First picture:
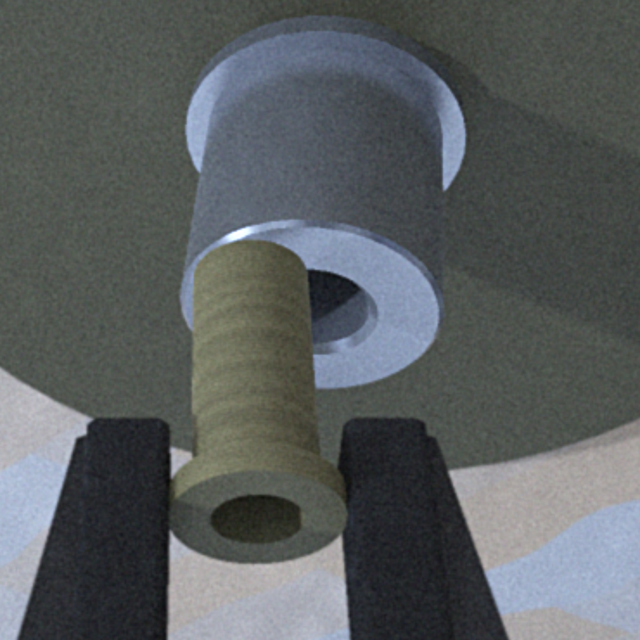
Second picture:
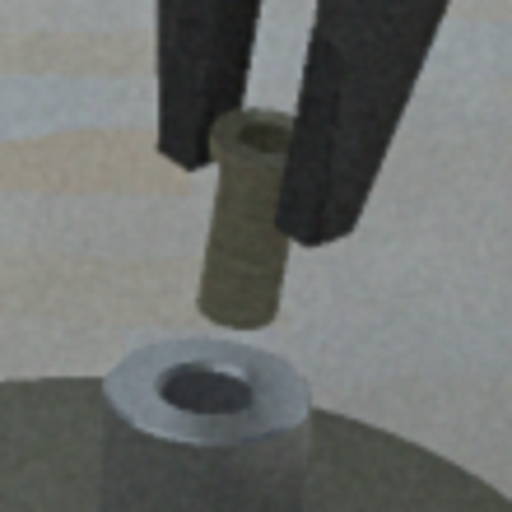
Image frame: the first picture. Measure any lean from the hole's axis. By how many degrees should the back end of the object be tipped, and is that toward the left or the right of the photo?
6°, toward the left.
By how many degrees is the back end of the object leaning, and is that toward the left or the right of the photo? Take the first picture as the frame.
6°, toward the right.
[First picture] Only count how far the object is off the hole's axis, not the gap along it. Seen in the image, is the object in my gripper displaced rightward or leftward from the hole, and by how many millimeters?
Leftward, 4.8 mm
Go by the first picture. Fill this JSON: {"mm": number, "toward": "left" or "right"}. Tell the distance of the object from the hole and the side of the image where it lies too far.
{"mm": 4.8, "toward": "left"}
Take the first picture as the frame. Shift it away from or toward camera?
Away
